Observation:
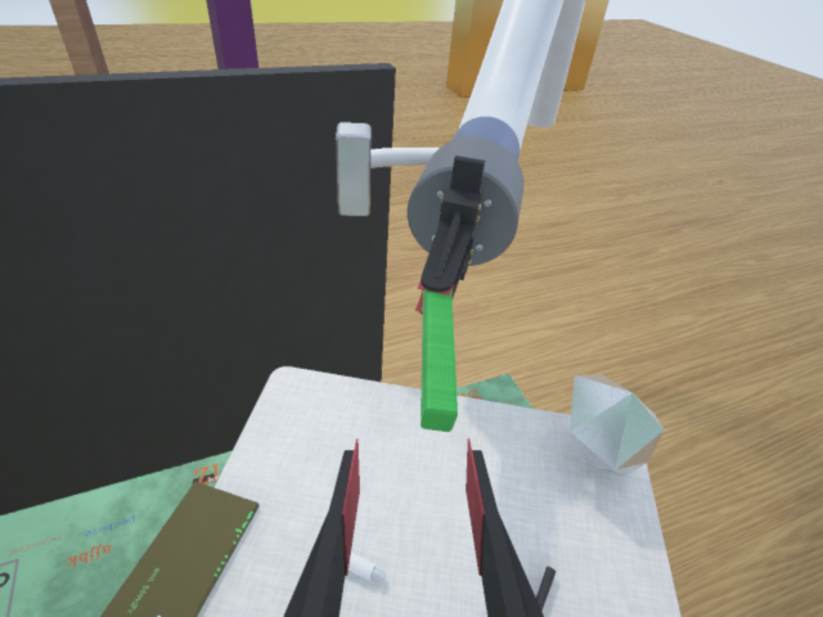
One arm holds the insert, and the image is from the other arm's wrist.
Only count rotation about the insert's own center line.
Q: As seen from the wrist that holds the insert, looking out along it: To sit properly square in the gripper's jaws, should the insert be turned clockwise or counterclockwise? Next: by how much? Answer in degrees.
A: 6 degrees clockwise
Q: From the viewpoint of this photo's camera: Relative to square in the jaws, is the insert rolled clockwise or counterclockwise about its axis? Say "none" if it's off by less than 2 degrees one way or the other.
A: Clockwise
